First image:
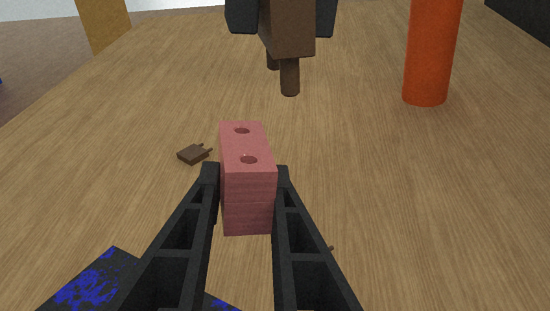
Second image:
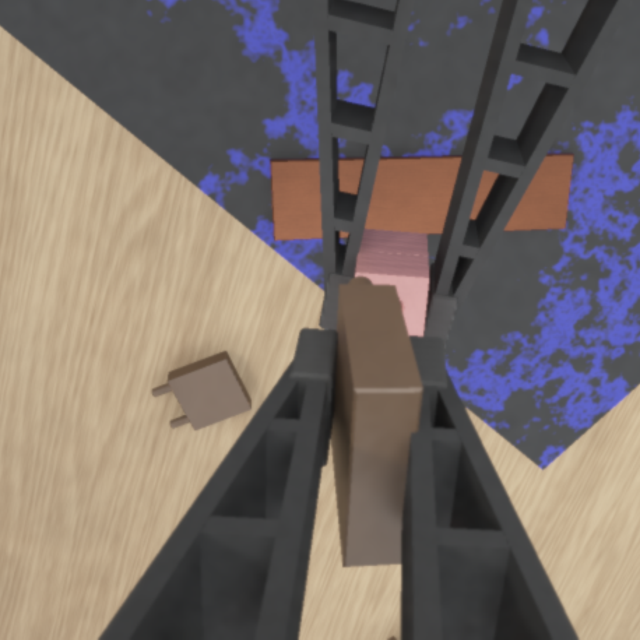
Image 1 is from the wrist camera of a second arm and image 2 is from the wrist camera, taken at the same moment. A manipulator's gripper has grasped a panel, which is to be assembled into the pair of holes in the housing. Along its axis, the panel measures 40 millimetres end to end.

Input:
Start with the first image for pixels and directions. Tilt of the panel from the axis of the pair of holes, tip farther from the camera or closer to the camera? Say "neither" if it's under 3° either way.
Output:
neither

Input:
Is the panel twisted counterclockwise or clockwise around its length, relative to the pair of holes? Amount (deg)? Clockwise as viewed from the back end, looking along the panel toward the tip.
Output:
0°

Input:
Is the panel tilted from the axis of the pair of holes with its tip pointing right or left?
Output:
Right

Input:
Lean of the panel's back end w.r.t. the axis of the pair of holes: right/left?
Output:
Left

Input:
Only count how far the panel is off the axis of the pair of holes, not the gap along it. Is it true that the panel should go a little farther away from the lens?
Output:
Yes
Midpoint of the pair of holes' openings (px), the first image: (245, 143)
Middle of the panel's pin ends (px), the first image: (282, 80)
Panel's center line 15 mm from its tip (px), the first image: (279, 19)
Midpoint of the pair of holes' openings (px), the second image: (386, 348)
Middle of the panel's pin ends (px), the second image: (356, 336)
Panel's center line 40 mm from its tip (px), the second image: (380, 482)
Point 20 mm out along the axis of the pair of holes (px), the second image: (384, 399)
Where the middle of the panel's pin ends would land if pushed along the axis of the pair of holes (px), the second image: (363, 268)
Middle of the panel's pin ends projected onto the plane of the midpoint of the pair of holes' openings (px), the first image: (273, 173)

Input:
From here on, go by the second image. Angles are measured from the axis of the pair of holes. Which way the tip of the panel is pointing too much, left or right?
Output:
It points too much to the left.

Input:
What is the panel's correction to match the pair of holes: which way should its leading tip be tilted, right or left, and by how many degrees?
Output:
Right, 8 degrees

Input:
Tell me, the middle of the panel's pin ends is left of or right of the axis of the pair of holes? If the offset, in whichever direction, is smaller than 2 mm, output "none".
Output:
Left

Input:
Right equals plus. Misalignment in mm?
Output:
-6.0 mm

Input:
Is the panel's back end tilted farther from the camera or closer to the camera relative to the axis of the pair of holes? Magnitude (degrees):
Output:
0°

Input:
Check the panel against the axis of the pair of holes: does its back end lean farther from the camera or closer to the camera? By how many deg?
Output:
0°
